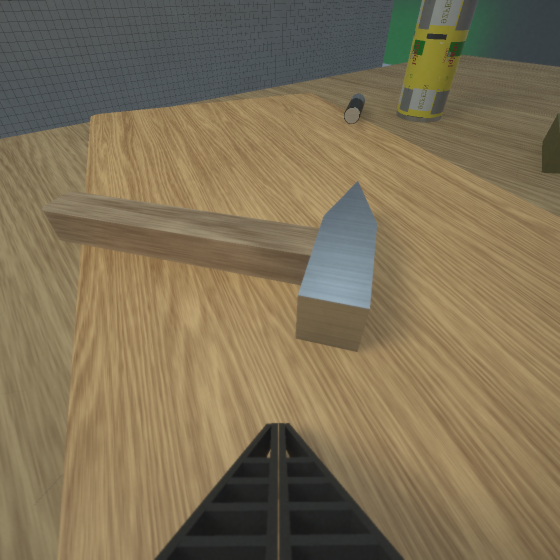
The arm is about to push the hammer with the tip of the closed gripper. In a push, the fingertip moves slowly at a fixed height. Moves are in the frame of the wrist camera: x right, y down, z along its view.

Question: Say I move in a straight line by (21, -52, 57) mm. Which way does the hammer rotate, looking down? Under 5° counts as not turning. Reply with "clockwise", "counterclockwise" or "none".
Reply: none

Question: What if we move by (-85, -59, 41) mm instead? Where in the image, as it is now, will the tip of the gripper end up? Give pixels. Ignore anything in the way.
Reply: (95, 263)

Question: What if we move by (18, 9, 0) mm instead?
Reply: (332, 459)
